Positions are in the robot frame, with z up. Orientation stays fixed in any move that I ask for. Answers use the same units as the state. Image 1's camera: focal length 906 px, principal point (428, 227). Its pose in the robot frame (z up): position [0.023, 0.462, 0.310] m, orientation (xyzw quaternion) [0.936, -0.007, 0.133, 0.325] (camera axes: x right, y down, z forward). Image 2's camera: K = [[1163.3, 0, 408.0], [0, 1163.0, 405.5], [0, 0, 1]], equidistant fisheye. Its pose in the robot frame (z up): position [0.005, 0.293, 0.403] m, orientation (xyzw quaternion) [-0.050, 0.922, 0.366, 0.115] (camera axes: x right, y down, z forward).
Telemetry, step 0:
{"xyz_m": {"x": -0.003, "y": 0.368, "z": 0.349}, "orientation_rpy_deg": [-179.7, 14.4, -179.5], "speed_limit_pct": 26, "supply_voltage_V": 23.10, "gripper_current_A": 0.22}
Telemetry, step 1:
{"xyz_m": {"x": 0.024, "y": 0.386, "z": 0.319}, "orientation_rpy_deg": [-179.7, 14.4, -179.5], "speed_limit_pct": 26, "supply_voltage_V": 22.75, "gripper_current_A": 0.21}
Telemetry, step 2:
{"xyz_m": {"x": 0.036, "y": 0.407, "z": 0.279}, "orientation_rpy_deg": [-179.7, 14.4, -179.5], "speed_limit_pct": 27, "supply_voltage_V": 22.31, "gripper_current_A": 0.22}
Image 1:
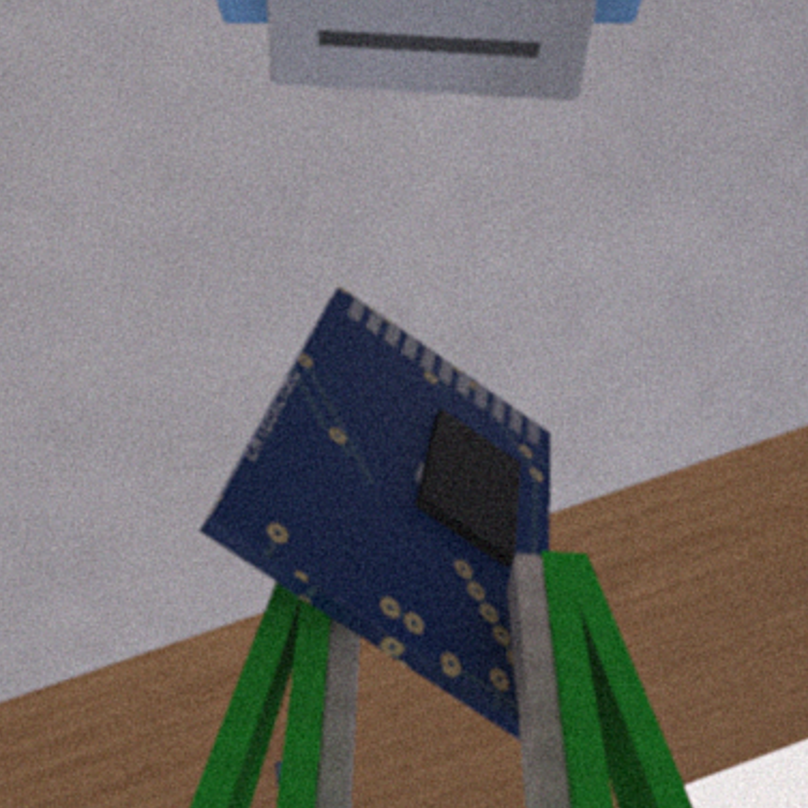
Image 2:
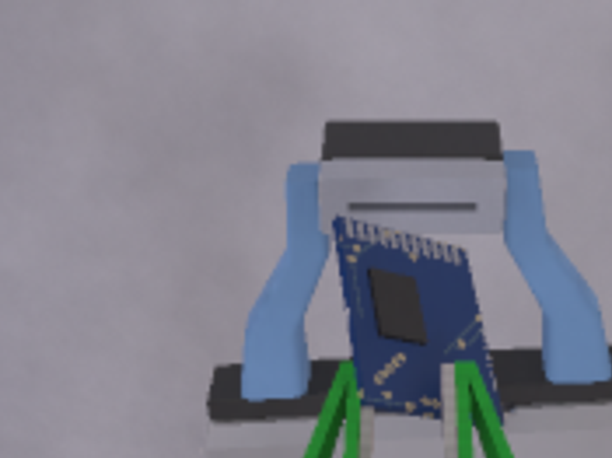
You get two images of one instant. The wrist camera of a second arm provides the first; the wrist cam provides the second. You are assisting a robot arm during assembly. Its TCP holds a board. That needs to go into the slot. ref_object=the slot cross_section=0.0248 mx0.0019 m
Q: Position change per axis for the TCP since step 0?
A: {"x": 0.039, "y": 0.039, "z": -0.070}

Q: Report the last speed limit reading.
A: 27%

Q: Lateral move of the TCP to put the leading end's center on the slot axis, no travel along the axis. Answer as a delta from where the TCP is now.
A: {"x": -0.002, "y": 0.017, "z": -0.001}
